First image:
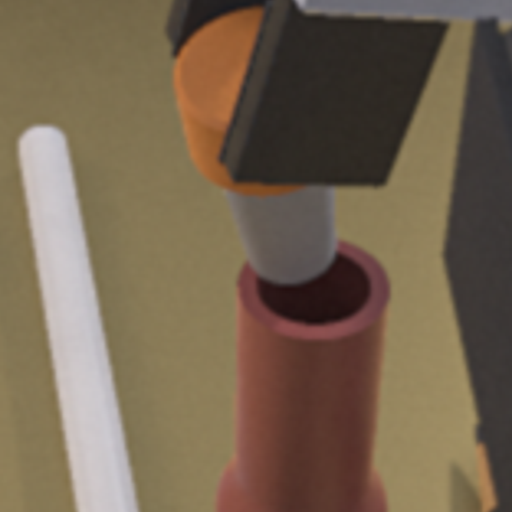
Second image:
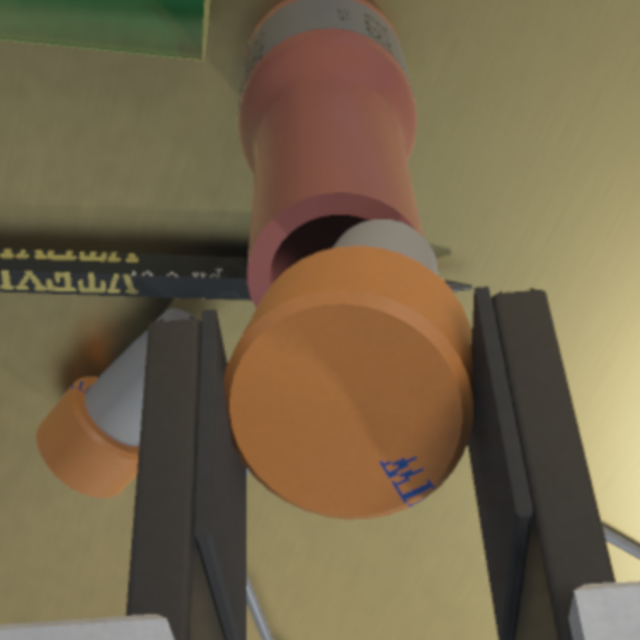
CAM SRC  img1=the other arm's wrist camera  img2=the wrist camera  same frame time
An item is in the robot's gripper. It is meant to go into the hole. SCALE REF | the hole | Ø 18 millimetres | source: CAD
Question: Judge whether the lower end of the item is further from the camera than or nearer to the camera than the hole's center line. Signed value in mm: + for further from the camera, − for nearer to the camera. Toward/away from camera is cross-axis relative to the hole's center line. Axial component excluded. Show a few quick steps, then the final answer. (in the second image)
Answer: The second image: tip at [382, 273], hole at [338, 277]
The first image: tip at [291, 247], hole at [313, 285]
Let g be the gap along the axis, d the offset away from the second image's camera, and s the offset to the right in the second image
s ≈ 5.7 mm
In the second image it looks -0.1 mm out along the axis: 0.48 g + 0.88 d - 0.04 s = -0.1
In the first image it looks 5.8 mm out along the axis: 0.73 g + 0.26 d + 0.64 s = 5.8
Solving: g = 3.6 mm, d = -1.8 mm
Final answer: -1.8

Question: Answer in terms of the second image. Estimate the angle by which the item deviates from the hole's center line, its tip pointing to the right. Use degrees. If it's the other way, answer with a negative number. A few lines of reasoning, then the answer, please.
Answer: Tip at [382, 273]
30 mm back along its center line: [358, 363]
If it were straight, that would be at [401, 408]
The difference has a component of 38.4 px to the left
At about 9.61 px/mm, that's 38.4 / 9.61 = 4.0 mm
Its tail end leans asin(4.0 / 30) = 8° that way, so its tip points to the right
Final answer: +8

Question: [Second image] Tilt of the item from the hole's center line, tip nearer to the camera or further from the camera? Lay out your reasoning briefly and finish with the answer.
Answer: Tip at [382, 273]
30 mm back along its center line: [358, 363]
If it were straight, that would be at [401, 408]
The difference has a component of 45.3 px nearer to the camera
At about 7.93 px/mm, that's 45.3 / 7.93 = 5.7 mm
Its tail end leans asin(5.7 / 30) = 11° that way, so its tip points further from the camera
Final answer: Further

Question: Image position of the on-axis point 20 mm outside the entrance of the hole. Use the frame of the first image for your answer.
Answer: [318, 188]

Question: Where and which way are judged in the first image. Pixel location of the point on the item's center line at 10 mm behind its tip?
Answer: [284, 208]

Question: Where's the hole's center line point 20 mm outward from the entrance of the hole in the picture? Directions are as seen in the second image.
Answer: [343, 359]

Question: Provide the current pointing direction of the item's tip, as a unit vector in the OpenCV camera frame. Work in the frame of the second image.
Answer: [0.16, -0.45, 0.88]

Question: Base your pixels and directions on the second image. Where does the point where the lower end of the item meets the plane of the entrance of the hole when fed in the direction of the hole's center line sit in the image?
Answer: [380, 260]

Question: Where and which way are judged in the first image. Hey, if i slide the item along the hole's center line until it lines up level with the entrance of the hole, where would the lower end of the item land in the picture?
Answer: [290, 264]

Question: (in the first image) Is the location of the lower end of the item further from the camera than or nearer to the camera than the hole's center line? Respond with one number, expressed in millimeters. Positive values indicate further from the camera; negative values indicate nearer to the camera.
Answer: +4.7

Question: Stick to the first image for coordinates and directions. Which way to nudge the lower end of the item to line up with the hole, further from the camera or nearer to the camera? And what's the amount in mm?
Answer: Nearer, 4.7 mm

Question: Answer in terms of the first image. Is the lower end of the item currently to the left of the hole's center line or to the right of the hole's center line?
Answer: Left
